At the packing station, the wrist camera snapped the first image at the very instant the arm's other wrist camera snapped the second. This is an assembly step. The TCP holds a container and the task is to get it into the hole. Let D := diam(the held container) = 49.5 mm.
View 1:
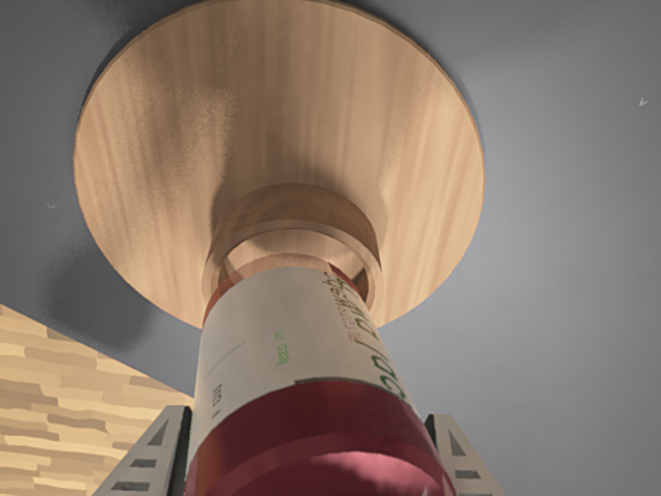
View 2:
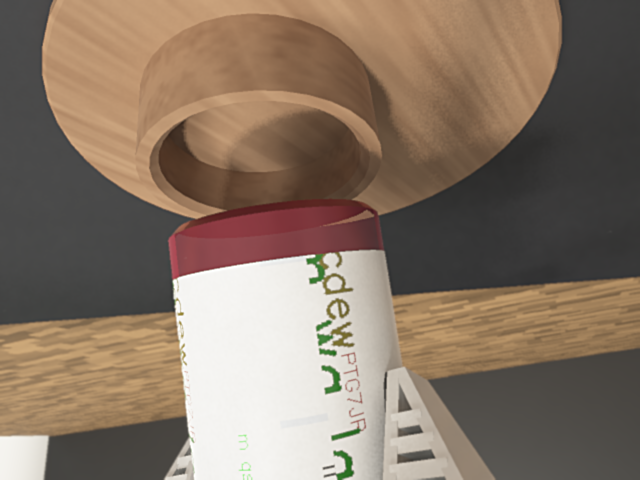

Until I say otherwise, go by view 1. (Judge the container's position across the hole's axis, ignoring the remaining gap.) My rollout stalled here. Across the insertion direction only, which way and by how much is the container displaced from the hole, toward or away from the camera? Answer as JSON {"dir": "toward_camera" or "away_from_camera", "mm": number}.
{"dir": "toward_camera", "mm": 1}
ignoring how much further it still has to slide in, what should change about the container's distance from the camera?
make it farther
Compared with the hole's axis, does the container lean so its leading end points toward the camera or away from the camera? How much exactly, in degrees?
away, 16 deg
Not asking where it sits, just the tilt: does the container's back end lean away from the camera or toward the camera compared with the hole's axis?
toward
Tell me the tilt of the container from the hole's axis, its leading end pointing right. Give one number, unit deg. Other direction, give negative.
-8
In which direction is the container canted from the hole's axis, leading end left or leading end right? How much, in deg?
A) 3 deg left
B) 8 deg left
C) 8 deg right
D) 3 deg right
B
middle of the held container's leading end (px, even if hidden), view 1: [285, 323]
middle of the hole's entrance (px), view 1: [293, 294]
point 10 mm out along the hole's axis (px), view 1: [292, 315]
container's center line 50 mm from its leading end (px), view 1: [307, 444]
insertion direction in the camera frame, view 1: [-0.02, -0.62, 0.78]
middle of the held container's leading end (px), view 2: [274, 221]
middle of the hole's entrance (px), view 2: [263, 173]
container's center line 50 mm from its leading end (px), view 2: [303, 434]
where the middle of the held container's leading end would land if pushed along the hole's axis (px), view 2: [271, 171]
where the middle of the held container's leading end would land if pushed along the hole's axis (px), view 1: [287, 292]
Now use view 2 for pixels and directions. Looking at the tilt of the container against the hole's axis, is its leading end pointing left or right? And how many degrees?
left, 4 deg
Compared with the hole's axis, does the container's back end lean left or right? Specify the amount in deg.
right, 4 deg
